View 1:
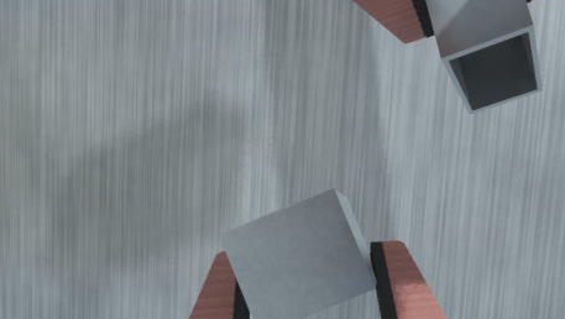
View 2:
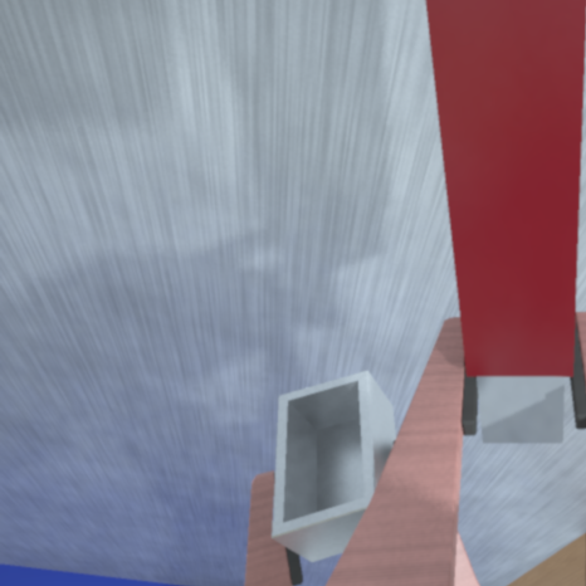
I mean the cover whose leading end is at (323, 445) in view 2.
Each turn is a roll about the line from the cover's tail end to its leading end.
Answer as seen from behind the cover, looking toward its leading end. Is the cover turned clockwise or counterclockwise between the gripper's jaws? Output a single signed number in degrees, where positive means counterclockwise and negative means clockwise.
8
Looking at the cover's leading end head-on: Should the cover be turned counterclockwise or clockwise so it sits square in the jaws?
counterclockwise
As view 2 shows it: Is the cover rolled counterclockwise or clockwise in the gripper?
clockwise
